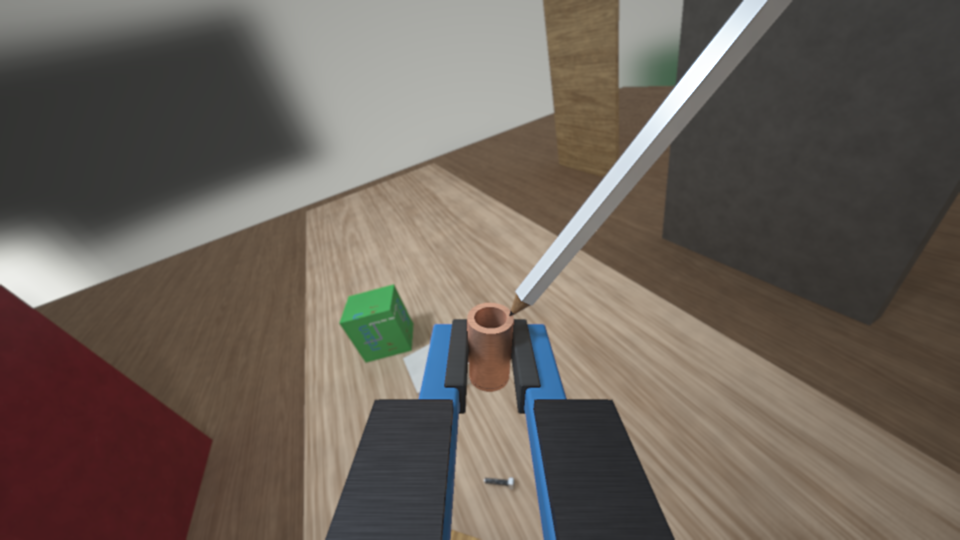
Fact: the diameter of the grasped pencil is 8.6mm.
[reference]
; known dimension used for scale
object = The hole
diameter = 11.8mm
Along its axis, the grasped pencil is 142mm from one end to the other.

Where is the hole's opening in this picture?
(490, 317)
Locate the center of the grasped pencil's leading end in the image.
(510, 315)
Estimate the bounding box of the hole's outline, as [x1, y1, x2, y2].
[474, 306, 506, 328]
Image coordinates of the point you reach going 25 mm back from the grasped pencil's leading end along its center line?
(551, 265)
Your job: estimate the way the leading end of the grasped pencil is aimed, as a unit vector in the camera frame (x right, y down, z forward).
[-0.48, 0.71, 0.51]
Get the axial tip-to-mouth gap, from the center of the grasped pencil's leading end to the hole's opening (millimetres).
0.7
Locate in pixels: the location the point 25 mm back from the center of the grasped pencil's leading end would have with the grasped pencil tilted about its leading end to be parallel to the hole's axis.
(513, 255)
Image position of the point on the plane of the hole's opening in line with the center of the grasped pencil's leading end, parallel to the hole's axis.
(509, 317)
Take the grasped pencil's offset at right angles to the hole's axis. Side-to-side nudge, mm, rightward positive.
-7.0 mm
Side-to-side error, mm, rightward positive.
7.0 mm
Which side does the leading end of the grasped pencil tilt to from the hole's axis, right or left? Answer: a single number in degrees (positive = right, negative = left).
-29
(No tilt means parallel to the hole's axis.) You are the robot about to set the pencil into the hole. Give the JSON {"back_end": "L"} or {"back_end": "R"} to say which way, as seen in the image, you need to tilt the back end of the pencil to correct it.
{"back_end": "L"}
